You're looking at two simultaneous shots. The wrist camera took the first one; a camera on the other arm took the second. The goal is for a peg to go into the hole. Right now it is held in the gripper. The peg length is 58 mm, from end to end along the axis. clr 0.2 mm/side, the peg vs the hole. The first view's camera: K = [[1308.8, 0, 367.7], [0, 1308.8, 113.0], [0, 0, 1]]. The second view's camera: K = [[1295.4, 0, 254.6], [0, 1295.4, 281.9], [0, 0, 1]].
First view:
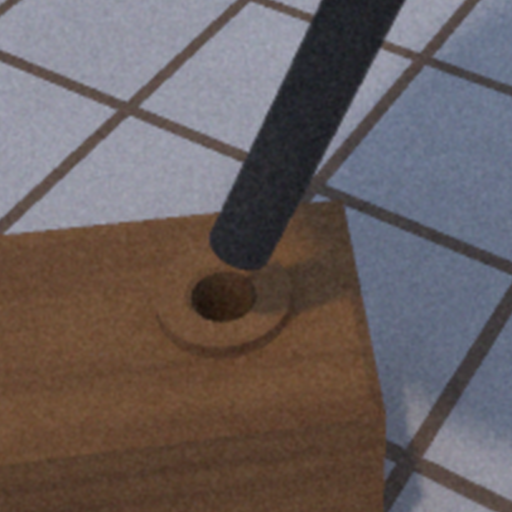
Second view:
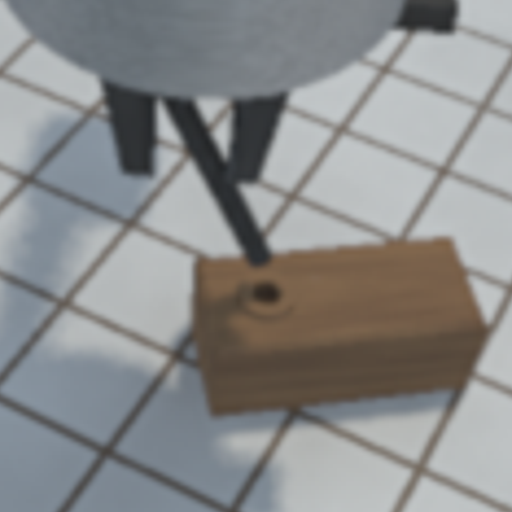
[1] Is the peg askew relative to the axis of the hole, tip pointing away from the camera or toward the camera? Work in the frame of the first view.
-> toward

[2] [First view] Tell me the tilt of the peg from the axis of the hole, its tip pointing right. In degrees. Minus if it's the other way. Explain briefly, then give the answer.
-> Tip at (239, 246)
20 mm back along its center line: (319, 87)
If it were straight, that would be at (227, 84)
The difference has a component of 92.4 px right
At about 11.8 px/mm, that's 92.4 / 11.8 = 7.8 mm
Its tail end leans asin(7.8 / 20) = 23° that way, so its tip points left
=> -23
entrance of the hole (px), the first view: (223, 292)
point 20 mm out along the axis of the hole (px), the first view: (209, 147)
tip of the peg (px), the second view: (259, 256)
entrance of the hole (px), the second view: (266, 291)
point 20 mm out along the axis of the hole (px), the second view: (275, 231)
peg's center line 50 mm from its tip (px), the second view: (181, 107)
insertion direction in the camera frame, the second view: [-0.08, 0.66, 0.75]
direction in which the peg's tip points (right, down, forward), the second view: [0.30, 0.56, 0.77]
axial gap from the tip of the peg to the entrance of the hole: 9.3 mm
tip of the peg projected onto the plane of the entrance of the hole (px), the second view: (256, 284)
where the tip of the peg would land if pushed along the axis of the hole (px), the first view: (244, 310)

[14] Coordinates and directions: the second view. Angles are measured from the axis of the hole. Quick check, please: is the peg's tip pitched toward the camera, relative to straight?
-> No

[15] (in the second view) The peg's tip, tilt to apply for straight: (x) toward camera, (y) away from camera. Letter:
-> x

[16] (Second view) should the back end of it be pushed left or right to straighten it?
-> right

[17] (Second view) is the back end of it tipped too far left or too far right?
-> left
